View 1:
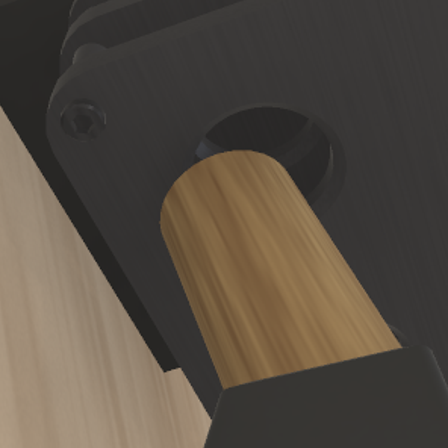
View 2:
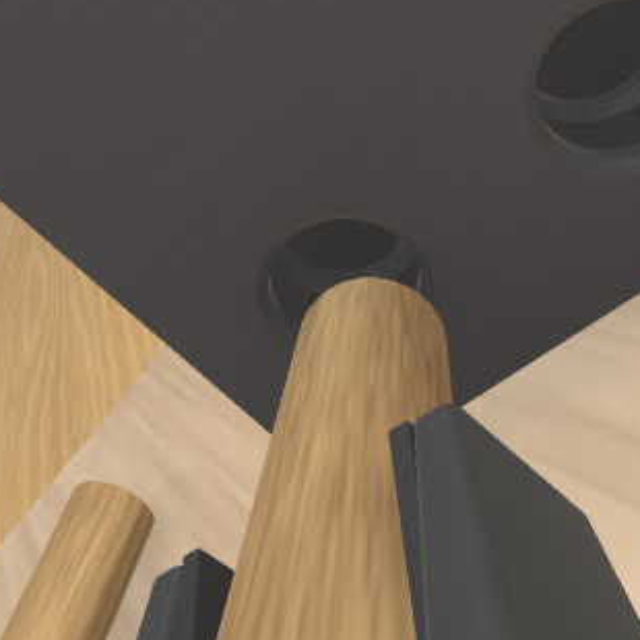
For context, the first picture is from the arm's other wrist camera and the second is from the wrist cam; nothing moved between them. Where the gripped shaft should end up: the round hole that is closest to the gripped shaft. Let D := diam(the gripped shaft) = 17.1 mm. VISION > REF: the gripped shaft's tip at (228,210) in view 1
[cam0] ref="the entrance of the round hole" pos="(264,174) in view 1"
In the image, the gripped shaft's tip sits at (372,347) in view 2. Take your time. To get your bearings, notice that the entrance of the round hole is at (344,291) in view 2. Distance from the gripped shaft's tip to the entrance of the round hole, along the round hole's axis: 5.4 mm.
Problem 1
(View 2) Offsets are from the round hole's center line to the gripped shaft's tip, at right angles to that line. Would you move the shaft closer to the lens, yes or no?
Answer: Yes
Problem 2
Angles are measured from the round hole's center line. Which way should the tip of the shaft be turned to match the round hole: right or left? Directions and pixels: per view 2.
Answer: Left
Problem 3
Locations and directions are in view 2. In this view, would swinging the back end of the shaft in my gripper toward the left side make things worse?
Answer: Yes
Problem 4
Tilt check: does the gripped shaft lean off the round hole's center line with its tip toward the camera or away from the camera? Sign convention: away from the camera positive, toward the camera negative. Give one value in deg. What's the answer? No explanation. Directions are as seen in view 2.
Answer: 13
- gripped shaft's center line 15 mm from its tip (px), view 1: (269,289)
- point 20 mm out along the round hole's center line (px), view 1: (282,279)
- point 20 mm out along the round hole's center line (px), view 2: (349,403)
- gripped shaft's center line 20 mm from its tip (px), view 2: (364,433)
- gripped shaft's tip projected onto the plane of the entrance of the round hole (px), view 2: (369,320)
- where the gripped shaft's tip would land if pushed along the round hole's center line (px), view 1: (226,184)
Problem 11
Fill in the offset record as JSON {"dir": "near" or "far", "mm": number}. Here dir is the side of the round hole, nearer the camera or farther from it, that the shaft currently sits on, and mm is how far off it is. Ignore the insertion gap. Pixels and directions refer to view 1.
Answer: {"dir": "far", "mm": 0.8}
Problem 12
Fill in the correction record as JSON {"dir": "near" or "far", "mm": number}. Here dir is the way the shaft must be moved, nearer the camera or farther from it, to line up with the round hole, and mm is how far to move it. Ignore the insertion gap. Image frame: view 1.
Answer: {"dir": "near", "mm": 0.8}
